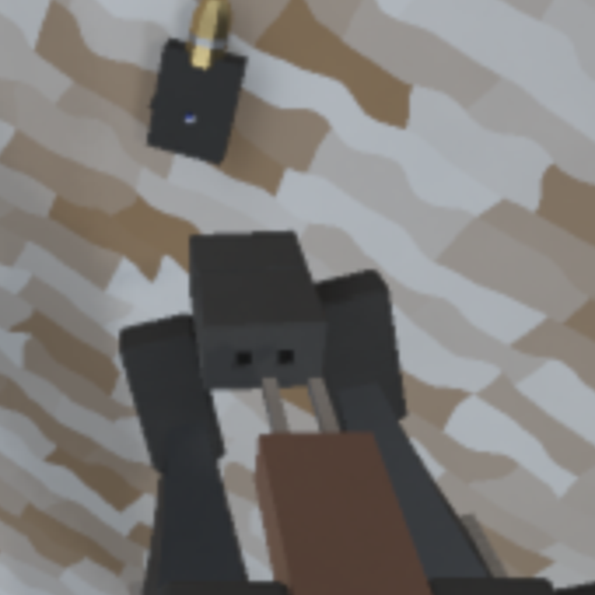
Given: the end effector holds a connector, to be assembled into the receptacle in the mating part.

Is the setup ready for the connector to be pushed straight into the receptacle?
No. Twist the connector 2 degrees anticlockwise, as seen from its back end. Move the connector 0.22 cm to the left and 0.32 cm away from the viewer. Then push it straight in.

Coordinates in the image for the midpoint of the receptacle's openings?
(265,358)

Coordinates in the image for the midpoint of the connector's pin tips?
(291,383)

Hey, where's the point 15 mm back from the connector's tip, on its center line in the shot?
(318,478)

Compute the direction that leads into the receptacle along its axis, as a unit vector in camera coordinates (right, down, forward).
[-0.01, -0.55, 0.83]

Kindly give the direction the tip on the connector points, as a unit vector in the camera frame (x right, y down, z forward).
[-0.01, -0.55, 0.83]

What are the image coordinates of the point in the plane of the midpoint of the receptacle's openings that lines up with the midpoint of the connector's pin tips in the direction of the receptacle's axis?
(277,333)

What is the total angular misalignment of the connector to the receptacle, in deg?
0
